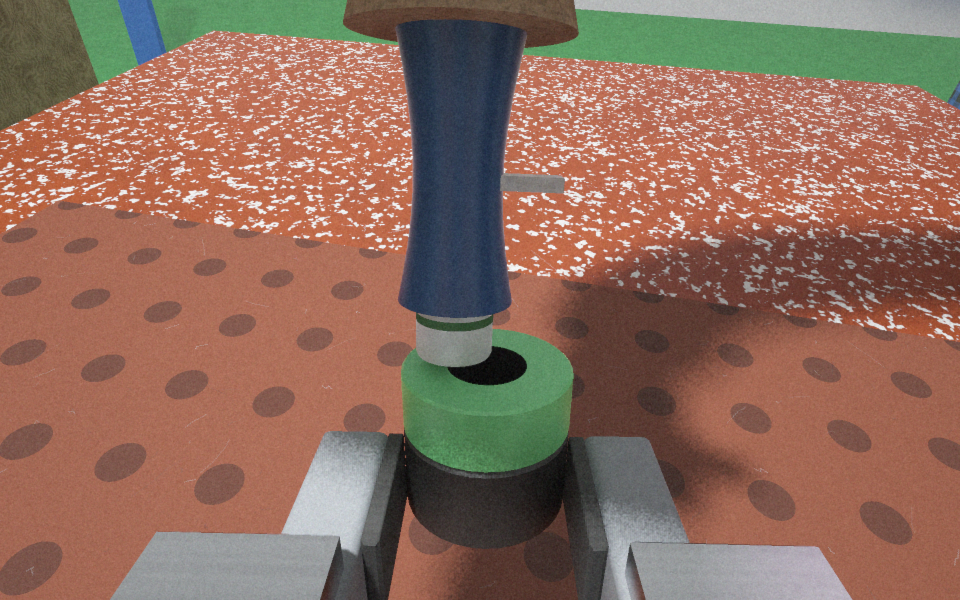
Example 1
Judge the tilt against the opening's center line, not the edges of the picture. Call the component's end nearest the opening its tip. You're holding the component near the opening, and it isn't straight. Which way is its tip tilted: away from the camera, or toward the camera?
toward

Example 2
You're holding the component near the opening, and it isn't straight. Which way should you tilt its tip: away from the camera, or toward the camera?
away

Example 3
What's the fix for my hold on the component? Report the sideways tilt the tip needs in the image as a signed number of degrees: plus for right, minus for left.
1.7°

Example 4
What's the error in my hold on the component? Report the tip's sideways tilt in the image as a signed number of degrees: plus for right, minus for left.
-1.7°

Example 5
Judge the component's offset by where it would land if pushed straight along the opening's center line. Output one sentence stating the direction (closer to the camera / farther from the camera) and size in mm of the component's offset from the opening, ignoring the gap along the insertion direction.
The component is 1 mm farther from the camera.

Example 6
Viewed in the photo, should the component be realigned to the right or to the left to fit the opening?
Right

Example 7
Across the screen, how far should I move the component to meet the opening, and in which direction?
5 mm to the right
